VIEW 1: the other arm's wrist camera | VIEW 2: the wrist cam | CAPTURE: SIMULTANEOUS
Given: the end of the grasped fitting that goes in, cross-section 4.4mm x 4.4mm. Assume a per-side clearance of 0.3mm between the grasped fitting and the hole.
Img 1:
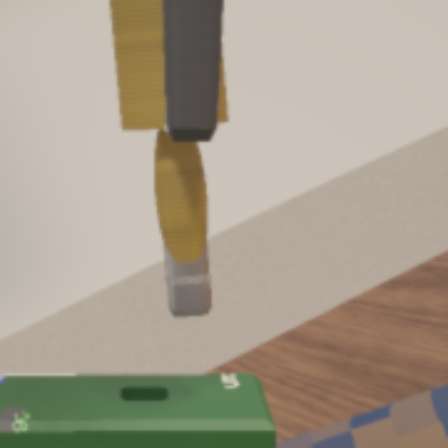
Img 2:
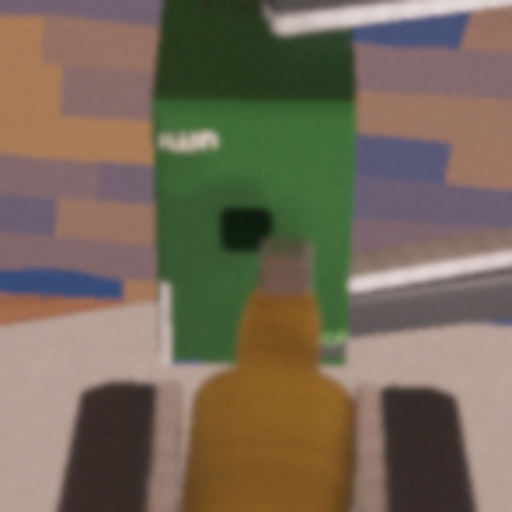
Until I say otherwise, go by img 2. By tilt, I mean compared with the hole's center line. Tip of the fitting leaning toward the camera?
Yes
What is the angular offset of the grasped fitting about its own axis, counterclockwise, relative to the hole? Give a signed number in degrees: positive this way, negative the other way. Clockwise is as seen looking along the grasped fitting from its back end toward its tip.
0
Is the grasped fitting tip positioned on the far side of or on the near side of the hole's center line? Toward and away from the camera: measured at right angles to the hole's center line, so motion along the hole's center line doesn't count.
Near side
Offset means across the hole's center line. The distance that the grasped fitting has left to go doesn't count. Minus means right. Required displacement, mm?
4 mm
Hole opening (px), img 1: (144, 393)
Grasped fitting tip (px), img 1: (190, 313)
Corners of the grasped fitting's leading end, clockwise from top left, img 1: (172, 311), (207, 308), (209, 314), (173, 317)
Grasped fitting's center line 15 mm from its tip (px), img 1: (178, 168)
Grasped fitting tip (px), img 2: (287, 252)
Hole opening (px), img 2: (246, 229)
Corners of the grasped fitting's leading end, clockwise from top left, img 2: (266, 235), (308, 236), (307, 268), (266, 266)
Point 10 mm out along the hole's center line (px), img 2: (244, 296)
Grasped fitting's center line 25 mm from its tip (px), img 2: (270, 466)
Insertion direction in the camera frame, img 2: [0.02, -0.66, 0.75]
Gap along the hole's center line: 10 mm
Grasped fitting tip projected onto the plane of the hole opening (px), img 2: (287, 187)
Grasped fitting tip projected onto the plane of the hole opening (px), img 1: (189, 404)
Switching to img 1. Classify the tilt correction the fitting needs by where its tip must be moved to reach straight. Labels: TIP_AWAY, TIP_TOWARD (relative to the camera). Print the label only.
TIP_AWAY
